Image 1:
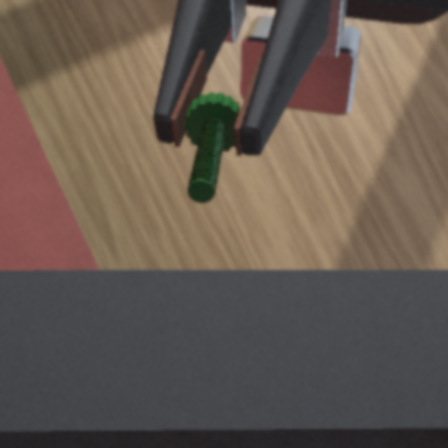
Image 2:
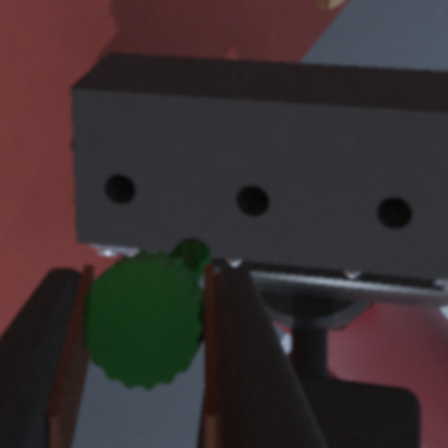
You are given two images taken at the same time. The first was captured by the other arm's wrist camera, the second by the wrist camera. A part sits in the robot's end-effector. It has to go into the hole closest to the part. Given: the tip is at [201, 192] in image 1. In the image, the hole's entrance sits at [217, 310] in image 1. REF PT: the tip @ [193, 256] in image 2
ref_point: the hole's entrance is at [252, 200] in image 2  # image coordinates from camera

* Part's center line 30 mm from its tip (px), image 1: [214, 124]
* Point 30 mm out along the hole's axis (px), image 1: [225, 176]
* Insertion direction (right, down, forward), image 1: [0.01, 0.75, -0.66]
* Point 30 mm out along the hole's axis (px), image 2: [226, 288]
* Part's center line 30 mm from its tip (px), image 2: [147, 314]
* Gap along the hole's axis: 30 mm
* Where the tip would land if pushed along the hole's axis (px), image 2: [225, 174]
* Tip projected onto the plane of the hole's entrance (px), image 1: [188, 325]
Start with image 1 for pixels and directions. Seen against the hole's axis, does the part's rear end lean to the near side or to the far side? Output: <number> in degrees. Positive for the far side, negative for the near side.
+17
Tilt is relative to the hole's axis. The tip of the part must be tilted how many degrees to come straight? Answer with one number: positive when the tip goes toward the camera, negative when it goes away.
-17°
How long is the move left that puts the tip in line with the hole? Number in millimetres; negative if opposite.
-5
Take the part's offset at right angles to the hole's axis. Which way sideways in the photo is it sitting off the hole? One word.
left
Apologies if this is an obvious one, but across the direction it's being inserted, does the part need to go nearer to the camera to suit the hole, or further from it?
nearer
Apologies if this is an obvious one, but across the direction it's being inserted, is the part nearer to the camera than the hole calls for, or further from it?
further
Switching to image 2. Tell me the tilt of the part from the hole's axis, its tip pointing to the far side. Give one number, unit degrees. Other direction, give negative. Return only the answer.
+17
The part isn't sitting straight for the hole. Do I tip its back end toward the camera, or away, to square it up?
Away
